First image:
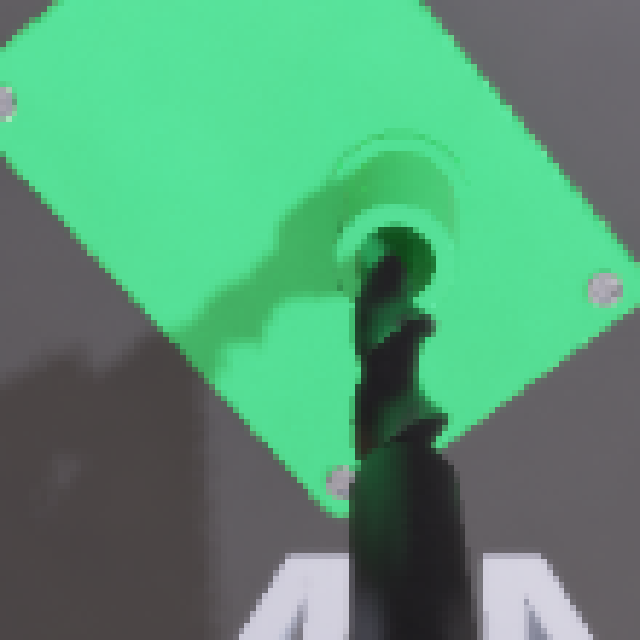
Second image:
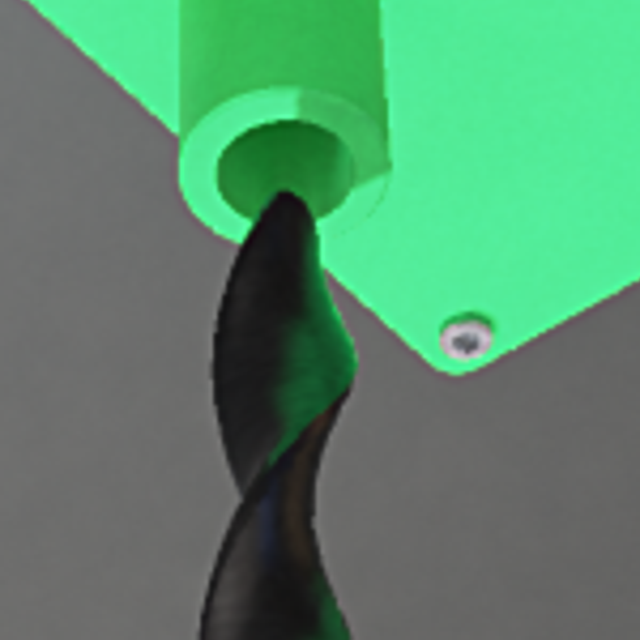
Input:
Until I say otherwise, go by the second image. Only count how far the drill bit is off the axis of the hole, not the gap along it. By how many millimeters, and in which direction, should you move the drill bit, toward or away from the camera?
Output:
0.7 mm away from the camera
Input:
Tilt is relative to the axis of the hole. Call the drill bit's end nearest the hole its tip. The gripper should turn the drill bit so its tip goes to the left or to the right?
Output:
So the tip goes to the left.
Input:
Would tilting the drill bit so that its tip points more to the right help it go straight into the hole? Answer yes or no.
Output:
no
